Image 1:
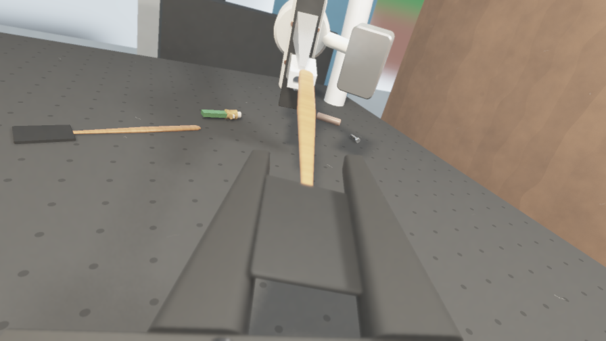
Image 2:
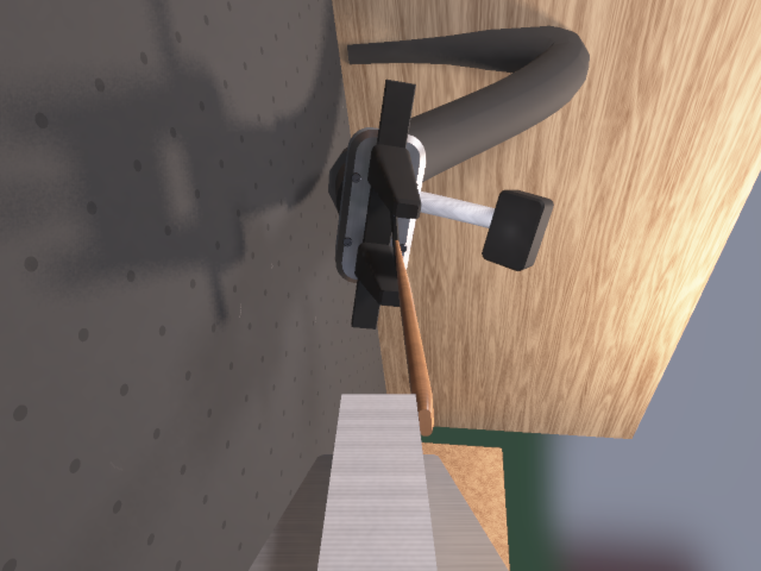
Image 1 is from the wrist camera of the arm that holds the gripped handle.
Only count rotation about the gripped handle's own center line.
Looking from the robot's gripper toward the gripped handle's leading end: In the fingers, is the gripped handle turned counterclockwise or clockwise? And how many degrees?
clockwise, 14°
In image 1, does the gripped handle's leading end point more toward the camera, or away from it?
away
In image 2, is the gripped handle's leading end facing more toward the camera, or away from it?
toward
